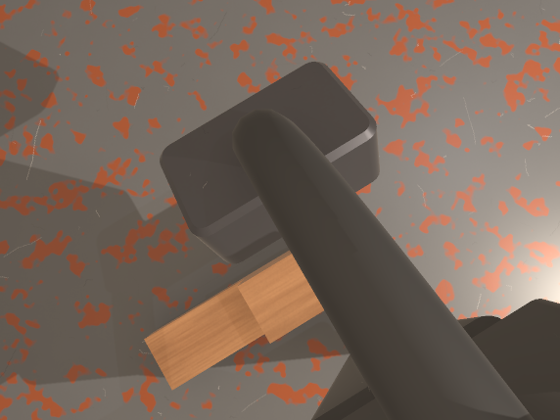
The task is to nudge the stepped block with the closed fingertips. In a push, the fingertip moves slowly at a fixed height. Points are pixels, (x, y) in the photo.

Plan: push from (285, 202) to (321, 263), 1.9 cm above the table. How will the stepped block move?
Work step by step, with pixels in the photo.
In the photo, it goes mostly down.
The center of mass is at (268, 298).
The push's line passes right of the center of mass.
Pushing down, right of the center of mass, turns it clockwise.
Answer: It slides, and turns clockwise by about 20° (seen from above).
